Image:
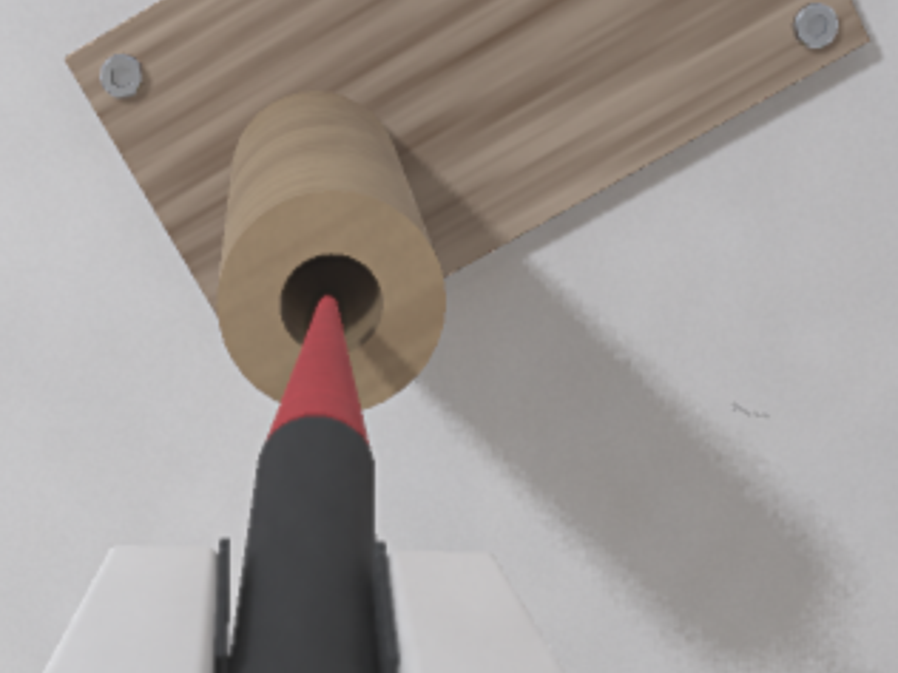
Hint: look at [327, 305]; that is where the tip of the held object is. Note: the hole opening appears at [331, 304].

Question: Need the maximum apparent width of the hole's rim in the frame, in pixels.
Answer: 104

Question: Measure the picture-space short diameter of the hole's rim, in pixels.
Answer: 101

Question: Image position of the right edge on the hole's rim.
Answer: [383, 304]

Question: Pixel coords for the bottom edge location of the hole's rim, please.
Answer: [330, 355]

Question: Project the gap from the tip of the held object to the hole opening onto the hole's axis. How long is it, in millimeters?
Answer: Unclear when looking along the axis: probably 0 to 10 mm. A look from the side would help.

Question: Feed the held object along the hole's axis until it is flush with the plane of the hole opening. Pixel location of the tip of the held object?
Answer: [327, 299]

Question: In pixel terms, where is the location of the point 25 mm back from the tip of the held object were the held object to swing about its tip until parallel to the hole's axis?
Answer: [336, 373]

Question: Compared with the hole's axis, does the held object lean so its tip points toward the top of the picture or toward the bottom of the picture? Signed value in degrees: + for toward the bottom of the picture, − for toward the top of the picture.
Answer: -4

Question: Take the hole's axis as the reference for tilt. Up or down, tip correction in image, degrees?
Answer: Down 4°

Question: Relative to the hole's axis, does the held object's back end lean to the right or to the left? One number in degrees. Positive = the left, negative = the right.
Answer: 3

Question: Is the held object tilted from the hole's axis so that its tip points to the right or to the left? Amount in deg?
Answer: 3° right

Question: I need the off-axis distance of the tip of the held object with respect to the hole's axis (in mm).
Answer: 0.7
